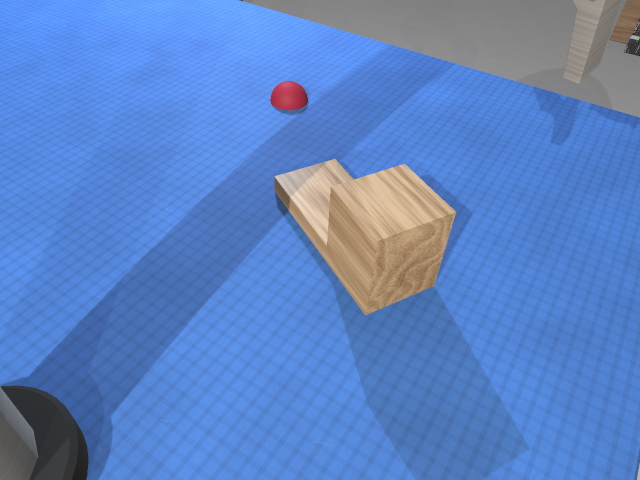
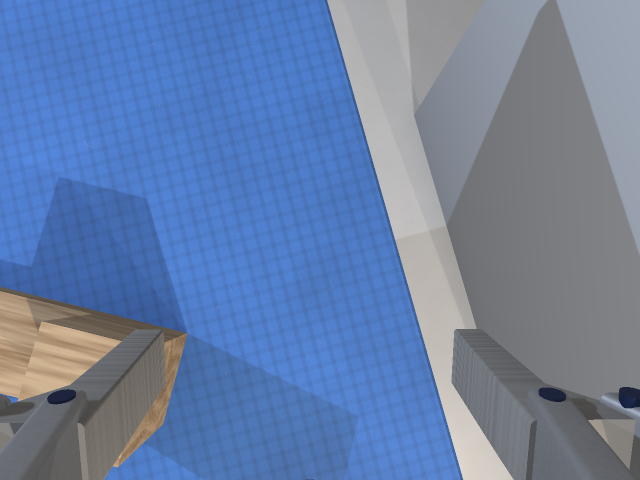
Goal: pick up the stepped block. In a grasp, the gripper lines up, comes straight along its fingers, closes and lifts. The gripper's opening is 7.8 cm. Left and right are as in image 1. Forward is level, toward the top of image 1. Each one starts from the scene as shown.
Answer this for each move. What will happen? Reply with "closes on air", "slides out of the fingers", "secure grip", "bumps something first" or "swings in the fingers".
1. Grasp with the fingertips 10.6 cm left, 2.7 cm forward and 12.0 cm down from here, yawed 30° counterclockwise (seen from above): slides out of the fingers
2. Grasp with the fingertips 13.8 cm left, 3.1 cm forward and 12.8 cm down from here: closes on air
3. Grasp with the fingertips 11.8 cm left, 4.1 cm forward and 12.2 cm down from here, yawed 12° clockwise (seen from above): secure grip
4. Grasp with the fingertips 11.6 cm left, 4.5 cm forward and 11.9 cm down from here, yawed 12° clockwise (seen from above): secure grip
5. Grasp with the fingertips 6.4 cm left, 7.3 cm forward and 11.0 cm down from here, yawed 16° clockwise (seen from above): secure grip
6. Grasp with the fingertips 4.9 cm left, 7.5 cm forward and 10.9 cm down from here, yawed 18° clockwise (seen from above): closes on air
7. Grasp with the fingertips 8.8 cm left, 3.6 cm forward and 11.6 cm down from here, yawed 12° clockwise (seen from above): bumps something first
